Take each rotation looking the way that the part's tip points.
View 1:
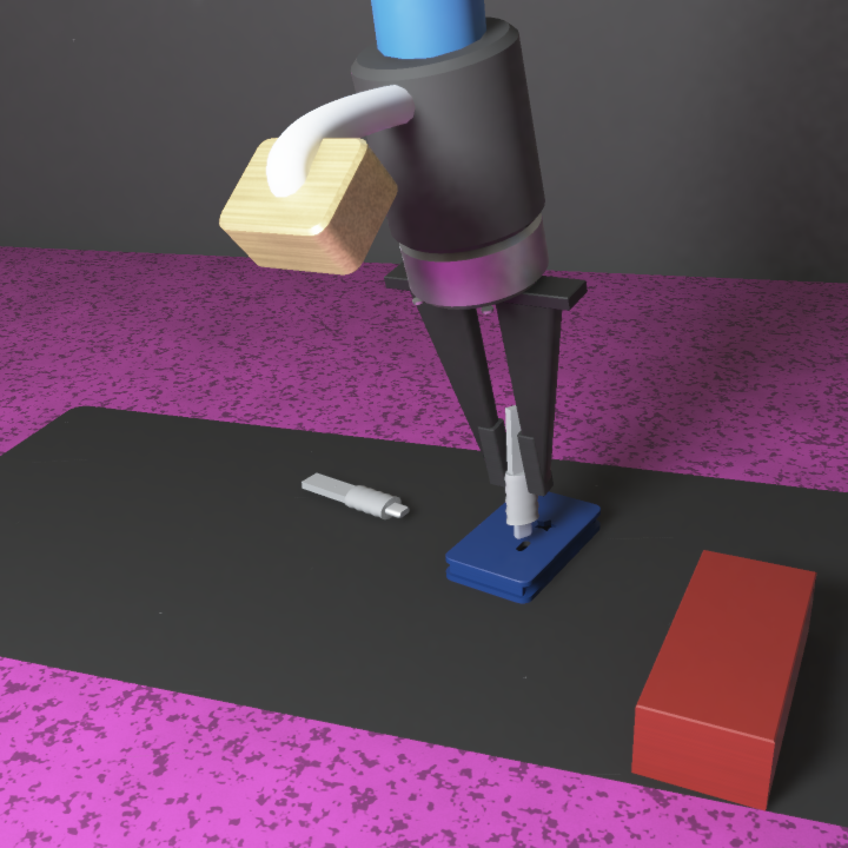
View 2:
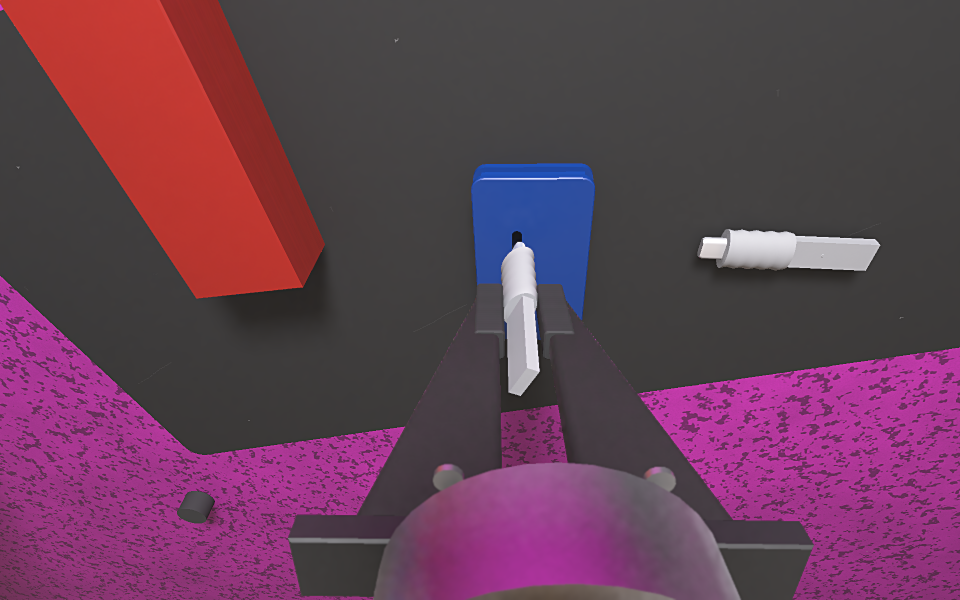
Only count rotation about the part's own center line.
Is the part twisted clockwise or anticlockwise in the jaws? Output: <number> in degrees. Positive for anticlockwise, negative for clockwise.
-24
